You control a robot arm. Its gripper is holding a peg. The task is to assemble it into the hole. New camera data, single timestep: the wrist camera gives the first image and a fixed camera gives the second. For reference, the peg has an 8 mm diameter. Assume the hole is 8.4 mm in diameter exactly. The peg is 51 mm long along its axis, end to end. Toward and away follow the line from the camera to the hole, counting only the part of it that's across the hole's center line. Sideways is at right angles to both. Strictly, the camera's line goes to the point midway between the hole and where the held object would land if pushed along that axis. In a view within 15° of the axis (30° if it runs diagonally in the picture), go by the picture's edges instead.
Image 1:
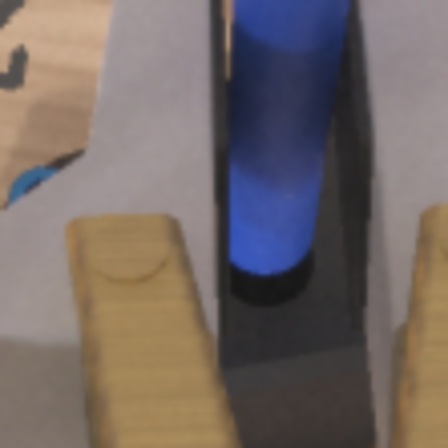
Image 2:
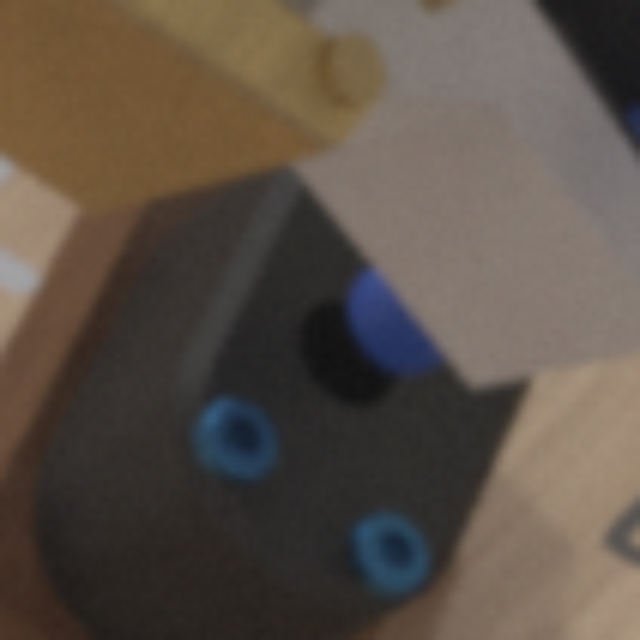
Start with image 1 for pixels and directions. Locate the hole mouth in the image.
[265, 260]
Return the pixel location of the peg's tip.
[264, 228]
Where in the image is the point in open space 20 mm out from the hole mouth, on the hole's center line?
[266, 154]
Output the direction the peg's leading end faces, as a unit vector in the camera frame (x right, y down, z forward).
[-0.07, 0.65, 0.76]
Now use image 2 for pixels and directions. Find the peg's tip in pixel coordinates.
[399, 320]
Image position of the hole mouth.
[348, 354]
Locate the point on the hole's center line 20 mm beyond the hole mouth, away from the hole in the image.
[509, 243]
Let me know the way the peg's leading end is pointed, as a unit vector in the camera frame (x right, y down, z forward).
[-0.42, 0.38, 0.82]
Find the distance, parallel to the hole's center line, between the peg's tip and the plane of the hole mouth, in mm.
6.3 mm
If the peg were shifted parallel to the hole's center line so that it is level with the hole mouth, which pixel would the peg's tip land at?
[350, 354]
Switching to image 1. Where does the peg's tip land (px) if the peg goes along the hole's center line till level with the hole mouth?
[264, 259]
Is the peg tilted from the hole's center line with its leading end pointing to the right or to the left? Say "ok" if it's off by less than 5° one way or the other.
ok
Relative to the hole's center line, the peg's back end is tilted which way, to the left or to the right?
right
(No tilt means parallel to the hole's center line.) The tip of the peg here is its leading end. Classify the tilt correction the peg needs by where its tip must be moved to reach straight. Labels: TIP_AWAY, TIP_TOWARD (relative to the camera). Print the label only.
TIP_AWAY
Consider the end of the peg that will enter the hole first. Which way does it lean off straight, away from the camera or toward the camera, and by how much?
Toward the camera, 2°
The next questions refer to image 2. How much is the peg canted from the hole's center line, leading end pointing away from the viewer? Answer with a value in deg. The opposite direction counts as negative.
+2
